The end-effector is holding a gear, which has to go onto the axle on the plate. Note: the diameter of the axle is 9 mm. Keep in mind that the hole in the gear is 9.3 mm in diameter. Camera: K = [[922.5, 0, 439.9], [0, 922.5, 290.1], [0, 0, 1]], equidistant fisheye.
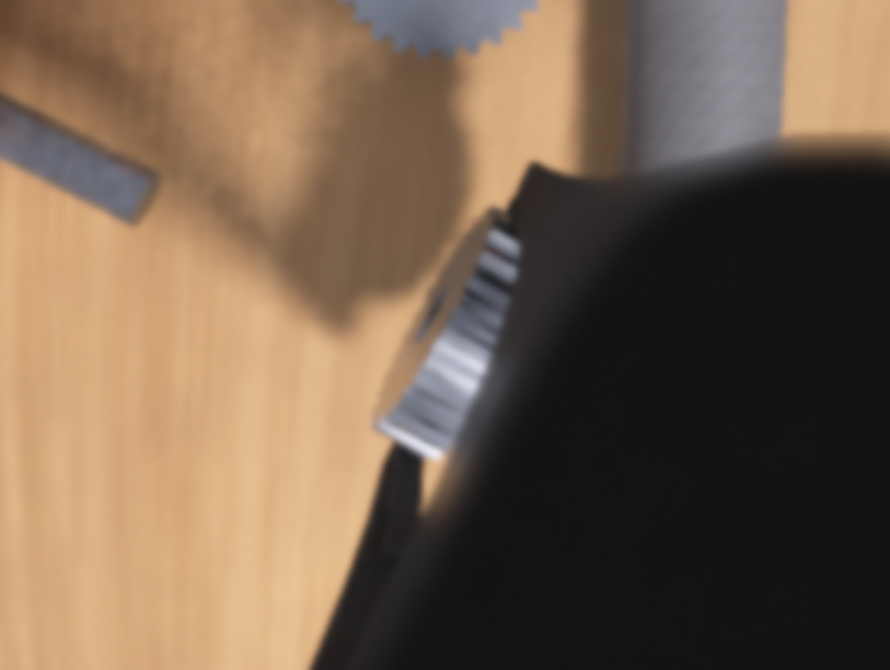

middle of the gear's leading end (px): [431, 315]
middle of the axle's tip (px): [147, 200]
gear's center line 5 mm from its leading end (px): [461, 332]
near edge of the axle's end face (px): [141, 197]
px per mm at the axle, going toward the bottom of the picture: 6.9
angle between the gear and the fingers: 90°
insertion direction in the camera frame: [-0.89, -0.44, -0.11]
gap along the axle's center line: 44.2 mm
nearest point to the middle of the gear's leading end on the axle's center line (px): [420, 335]
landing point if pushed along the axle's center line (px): [156, 178]
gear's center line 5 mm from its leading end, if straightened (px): [462, 330]
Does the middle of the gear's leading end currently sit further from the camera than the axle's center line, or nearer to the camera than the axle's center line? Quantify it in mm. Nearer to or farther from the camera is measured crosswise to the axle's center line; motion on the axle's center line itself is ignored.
Hard to tell from this view: probably between 3.0 mm nearer and 7.0 mm further. A closer look or another angle would help.
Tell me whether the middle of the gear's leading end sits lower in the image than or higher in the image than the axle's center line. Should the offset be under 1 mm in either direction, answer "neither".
higher
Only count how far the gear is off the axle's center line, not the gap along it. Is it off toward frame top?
Yes
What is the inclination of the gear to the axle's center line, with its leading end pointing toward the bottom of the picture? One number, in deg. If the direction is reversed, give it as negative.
-3
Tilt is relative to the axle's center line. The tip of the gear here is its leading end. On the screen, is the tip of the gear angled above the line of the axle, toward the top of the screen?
Yes
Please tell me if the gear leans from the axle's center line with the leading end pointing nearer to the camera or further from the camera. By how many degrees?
1° nearer
